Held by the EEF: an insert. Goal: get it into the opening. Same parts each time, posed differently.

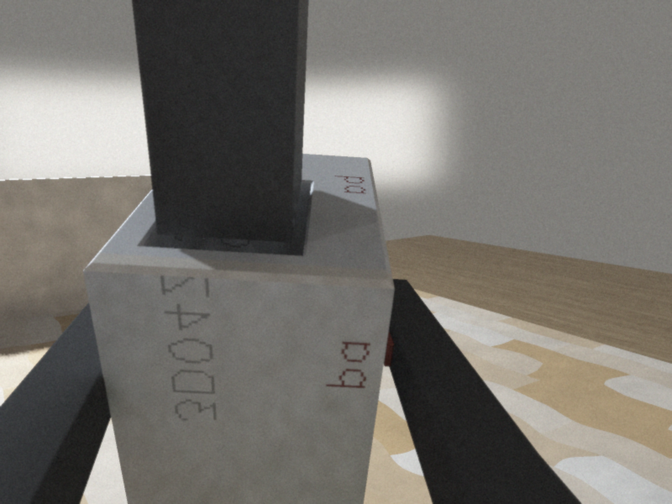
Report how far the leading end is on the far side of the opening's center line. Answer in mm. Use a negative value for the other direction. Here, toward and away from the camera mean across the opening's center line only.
0

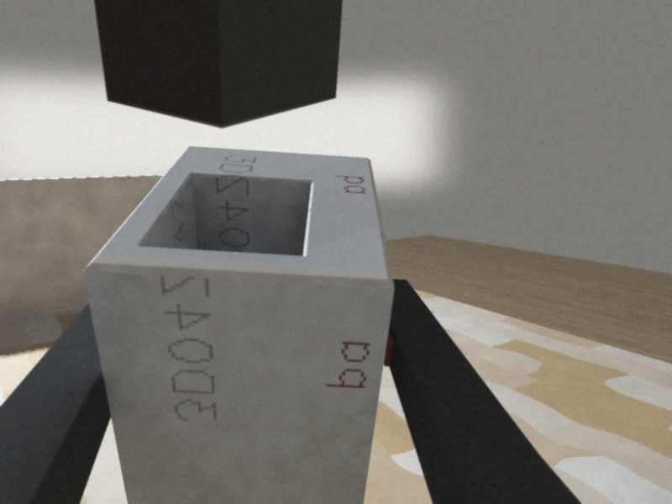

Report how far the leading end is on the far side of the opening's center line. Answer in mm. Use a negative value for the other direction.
-4

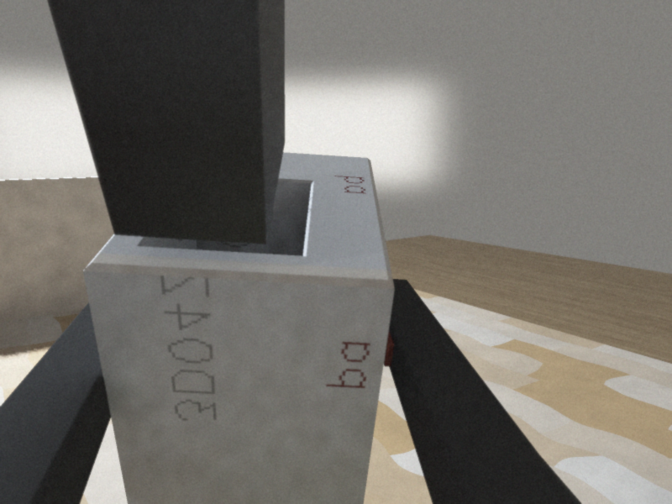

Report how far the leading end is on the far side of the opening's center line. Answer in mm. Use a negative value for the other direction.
-6

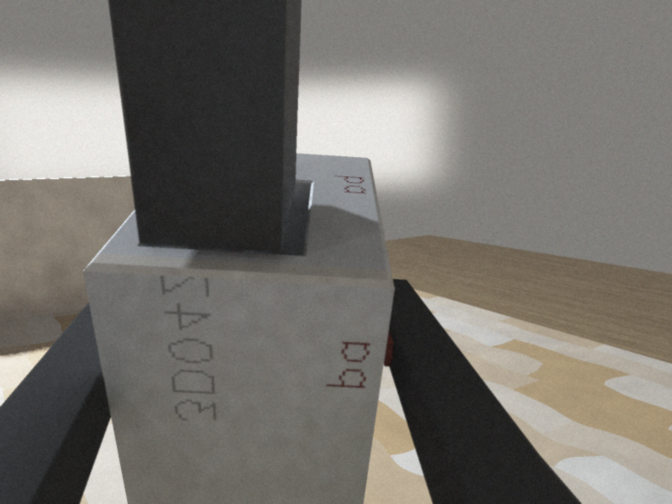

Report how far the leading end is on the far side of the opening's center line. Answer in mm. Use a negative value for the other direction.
-3
